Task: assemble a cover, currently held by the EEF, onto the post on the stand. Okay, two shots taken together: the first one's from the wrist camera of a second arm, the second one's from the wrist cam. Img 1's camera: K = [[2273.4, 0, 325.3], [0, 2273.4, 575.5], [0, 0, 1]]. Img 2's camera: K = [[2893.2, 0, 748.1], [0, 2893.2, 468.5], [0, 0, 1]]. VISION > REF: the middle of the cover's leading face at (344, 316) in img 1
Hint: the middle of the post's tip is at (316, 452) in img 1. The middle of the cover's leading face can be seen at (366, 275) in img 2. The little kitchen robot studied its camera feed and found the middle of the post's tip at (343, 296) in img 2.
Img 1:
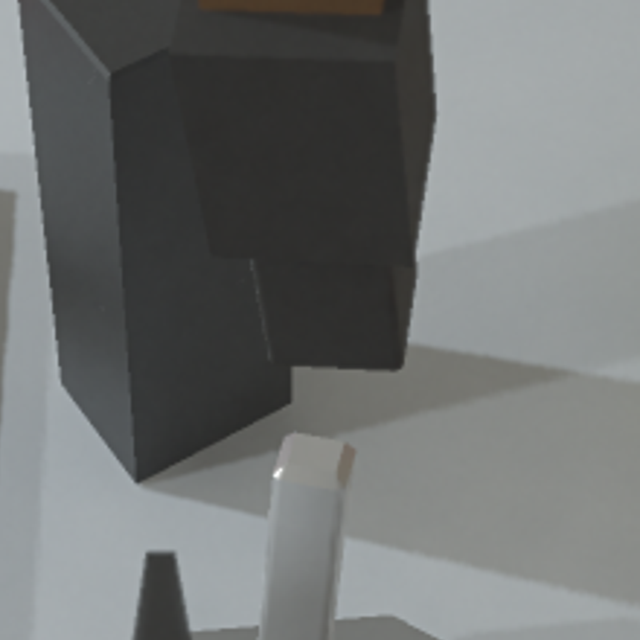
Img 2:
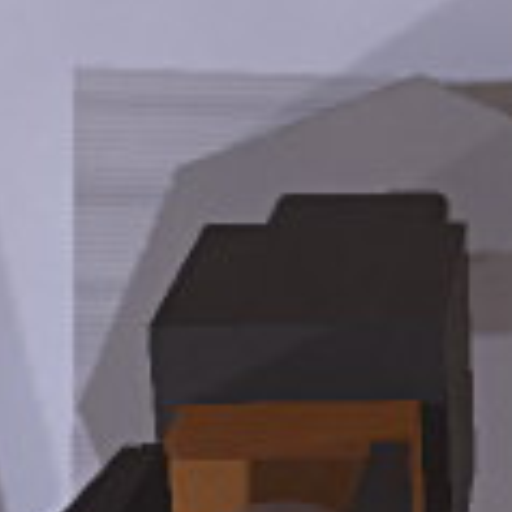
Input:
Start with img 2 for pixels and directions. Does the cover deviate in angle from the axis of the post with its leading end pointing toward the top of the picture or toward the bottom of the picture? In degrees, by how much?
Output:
up, 16.3 deg

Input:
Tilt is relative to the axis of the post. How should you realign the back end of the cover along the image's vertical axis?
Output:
Tilt it up

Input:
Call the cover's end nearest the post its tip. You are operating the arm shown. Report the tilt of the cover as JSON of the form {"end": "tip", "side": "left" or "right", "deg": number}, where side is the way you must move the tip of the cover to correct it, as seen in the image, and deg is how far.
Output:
{"end": "tip", "side": "left", "deg": 7.4}

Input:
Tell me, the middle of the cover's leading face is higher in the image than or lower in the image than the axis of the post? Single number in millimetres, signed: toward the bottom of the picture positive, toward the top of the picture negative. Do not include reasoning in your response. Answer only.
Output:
-1.6

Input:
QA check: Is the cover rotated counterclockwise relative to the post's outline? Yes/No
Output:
Yes

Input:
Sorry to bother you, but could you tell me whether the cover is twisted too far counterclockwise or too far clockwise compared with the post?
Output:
Counterclockwise
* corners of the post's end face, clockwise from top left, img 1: (295, 431), (346, 441), (336, 473), (285, 463)
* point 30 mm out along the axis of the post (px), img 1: (340, 228)
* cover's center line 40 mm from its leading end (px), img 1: (306, 42)
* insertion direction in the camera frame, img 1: [-0.09, 0.73, 0.68]
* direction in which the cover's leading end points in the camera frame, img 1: [0.09, 0.53, 0.84]
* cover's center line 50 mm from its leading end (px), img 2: (301, 473)
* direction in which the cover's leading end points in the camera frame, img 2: [-0.04, -0.33, 0.94]
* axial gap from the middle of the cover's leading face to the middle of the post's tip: 17.9 mm
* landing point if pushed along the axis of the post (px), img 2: (357, 278)
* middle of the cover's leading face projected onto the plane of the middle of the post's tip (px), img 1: (329, 445)
